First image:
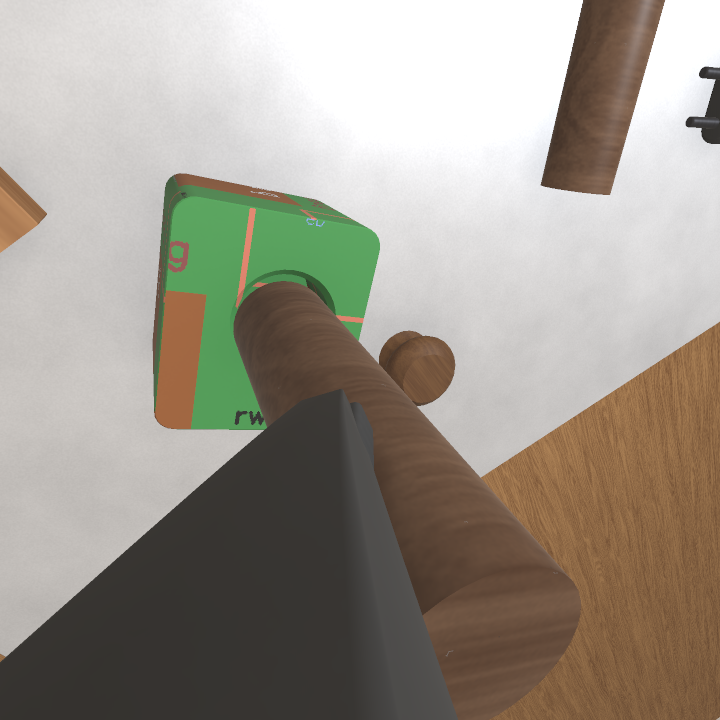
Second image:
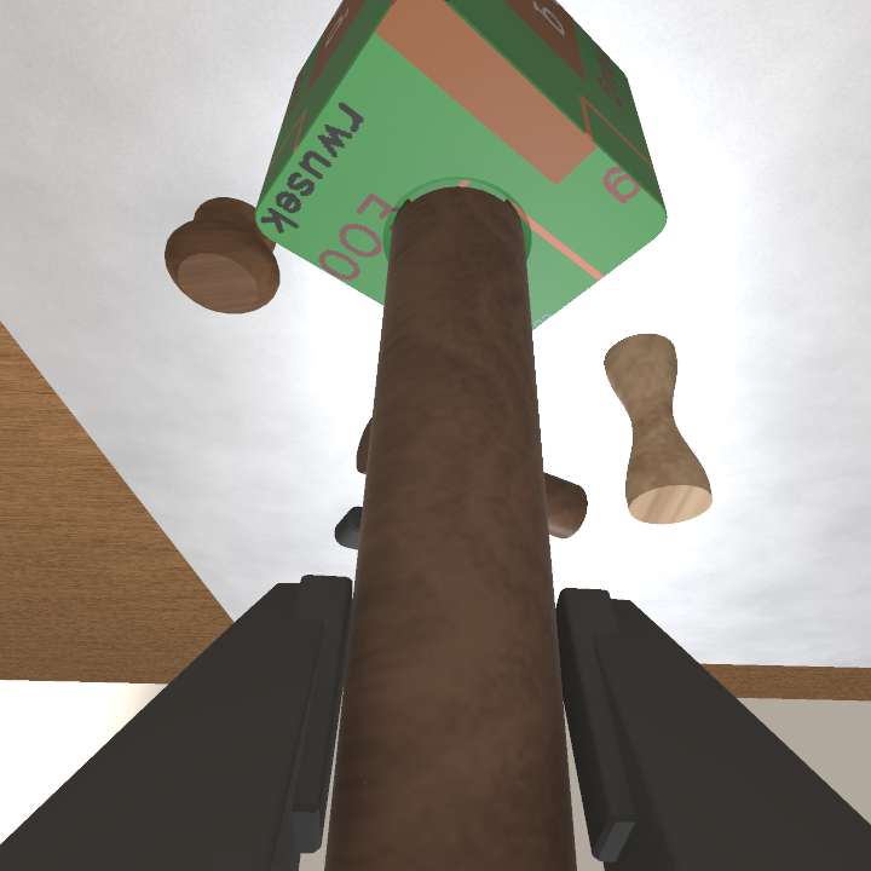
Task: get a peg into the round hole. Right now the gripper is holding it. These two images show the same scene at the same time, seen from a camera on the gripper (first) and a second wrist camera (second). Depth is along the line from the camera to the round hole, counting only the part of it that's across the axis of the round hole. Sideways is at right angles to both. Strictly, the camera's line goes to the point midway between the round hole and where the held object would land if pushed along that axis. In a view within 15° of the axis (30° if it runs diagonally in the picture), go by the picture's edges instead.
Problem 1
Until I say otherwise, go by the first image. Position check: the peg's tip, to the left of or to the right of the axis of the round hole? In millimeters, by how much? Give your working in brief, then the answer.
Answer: Tip at [282, 327], round hole at [284, 322]
Gap along the axis ≈ 2.5 mm
Pushed straight in, it lands at [280, 324]
Its miss has a component of 4.9 px to the left
Scale that way ≈ 3.43 px/mm
Offset = 4.9 / 3.43 = 1.4 mm
So: Left, 1.4 mm
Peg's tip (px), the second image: [457, 246]
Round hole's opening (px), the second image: [457, 244]
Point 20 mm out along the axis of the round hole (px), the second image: [456, 311]
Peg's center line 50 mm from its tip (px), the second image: [455, 445]
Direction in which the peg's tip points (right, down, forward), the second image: [0.02, -0.82, 0.57]
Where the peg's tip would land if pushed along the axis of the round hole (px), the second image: [457, 239]
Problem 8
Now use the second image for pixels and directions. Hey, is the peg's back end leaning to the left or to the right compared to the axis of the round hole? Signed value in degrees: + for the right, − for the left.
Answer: 0
